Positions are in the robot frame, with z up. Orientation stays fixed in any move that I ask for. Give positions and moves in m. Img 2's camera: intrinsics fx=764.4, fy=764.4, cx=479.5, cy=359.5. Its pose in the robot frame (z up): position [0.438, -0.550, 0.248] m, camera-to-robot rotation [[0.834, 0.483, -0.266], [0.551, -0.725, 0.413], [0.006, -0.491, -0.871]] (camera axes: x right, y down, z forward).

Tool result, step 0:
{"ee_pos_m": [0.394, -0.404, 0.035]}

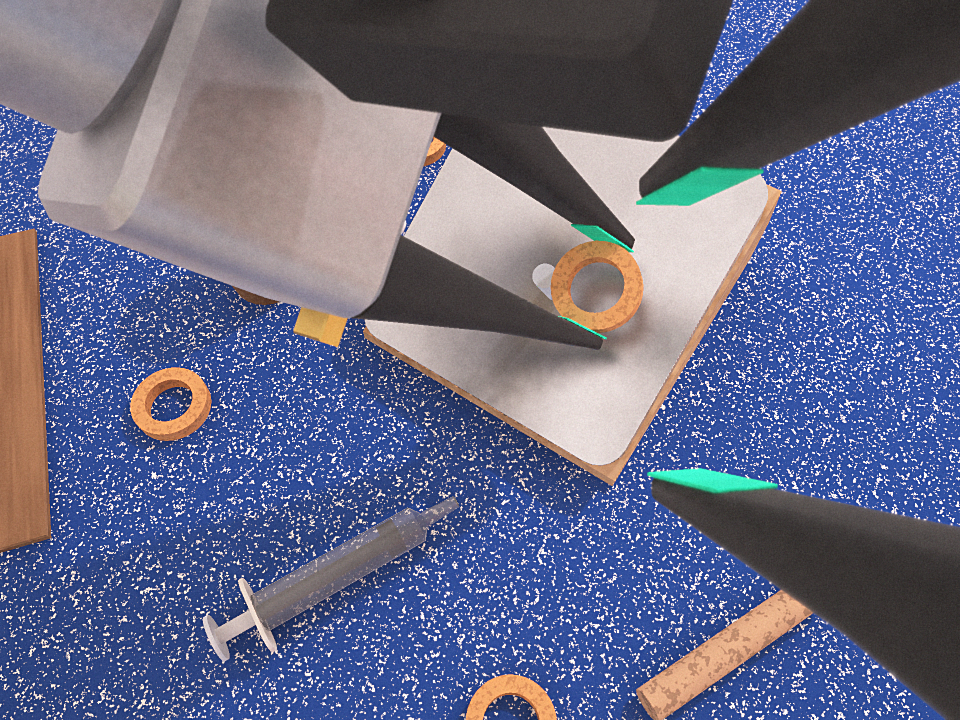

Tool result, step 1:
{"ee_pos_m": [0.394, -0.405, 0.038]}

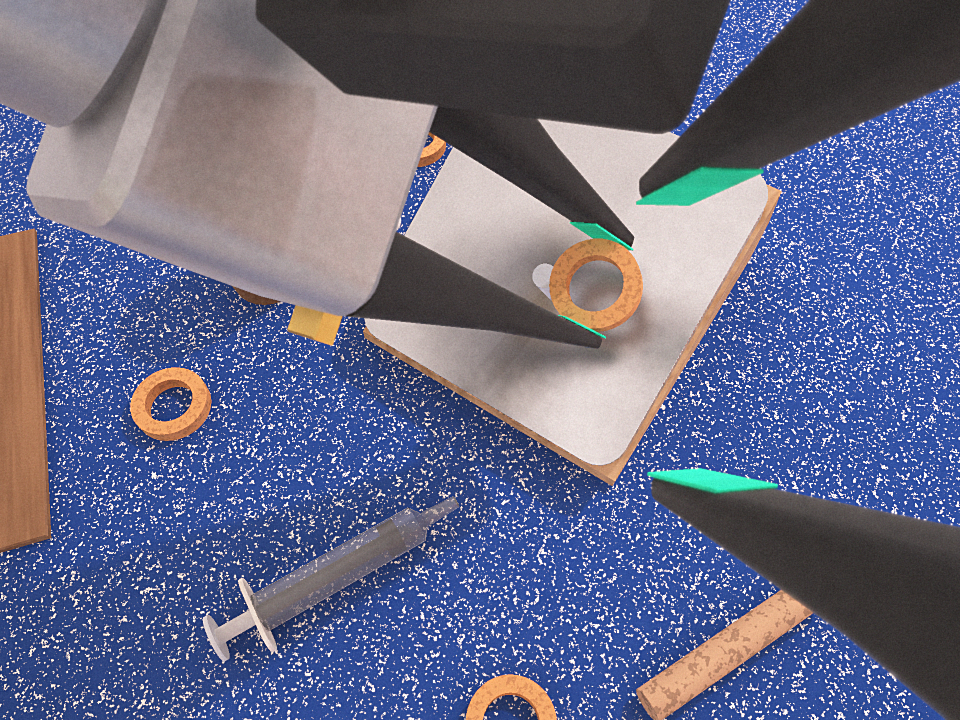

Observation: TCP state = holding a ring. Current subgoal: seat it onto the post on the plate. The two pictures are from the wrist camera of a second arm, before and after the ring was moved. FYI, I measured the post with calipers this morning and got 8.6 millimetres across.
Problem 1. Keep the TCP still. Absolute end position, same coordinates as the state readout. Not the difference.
[0.394, -0.405, 0.038]
